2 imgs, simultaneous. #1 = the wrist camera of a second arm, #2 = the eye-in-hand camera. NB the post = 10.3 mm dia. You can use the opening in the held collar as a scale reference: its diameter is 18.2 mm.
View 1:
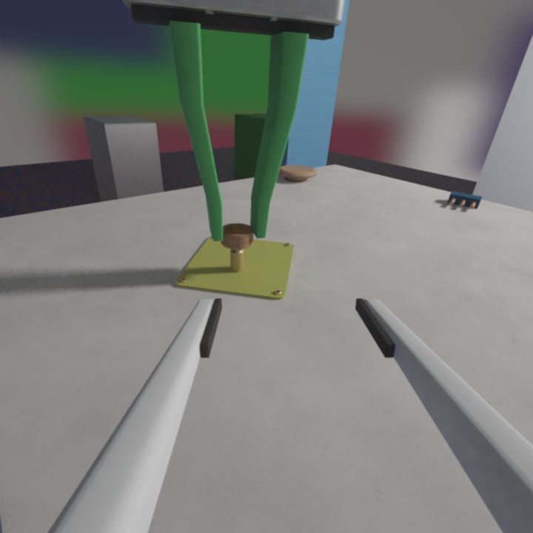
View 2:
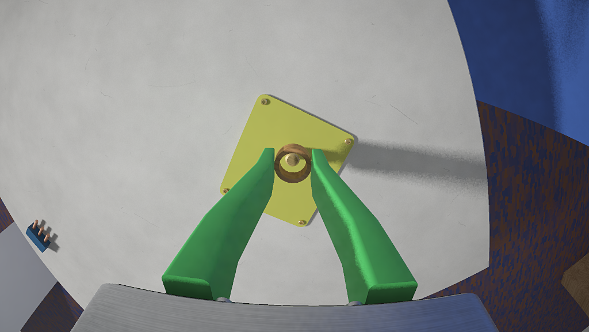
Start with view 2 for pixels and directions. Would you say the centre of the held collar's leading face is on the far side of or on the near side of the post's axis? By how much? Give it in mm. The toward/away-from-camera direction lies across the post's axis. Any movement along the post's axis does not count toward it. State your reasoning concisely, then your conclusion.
View 2: leading end at (293, 160), post at (292, 160)
View 1: leading end at (237, 242), post at (237, 249)
Let g be the gap along the axis, d the offset away from view 2's camera, and s the offset to the right in view 2
s ≈ 0.5 mm
In view 2 it looks -0.1 mm out along the axis: 0.36 g + 0.93 d = -0.1
In view 1 it looks 4.9 mm out along the axis: 0.9 g + 0.43 d - 0.08 s = 4.9
Solving: g = 6.8 mm, d = -2.7 mm
Answer: near side, 2.7 mm
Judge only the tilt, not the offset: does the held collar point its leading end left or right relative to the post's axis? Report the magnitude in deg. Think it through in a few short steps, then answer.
Leading end at (293, 160)
10 mm back along its center line: (292, 165)
If it were straight, that would be at (292, 165)
The difference has a component of 0.0 px left
At about 1.53 px/mm, that's 0.0 / 1.53 = 0.0 mm
Its tail end leans asin(0.0 / 10) = 0° that way
Answer: 0°
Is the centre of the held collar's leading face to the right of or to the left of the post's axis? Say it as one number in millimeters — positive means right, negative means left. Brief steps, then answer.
Leading end at (293, 160), post at (292, 160)
Gap along the axis ≈ 6.8 mm
Pushed straight on, it lands at (293, 156)
Its miss has a component of 0.6 px right
Scale that way ≈ 1.41 px/mm
Offset = 0.6 / 1.41 = 0.4 mm
Answer: 0.4
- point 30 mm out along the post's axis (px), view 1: (237, 211)
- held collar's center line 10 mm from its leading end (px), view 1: (237, 230)
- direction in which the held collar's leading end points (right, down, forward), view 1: [-0.05, 0.87, 0.50]
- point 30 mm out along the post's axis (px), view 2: (291, 178)
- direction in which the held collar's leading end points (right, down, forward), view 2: [0.01, -0.38, 0.92]
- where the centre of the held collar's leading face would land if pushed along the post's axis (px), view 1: (237, 250)
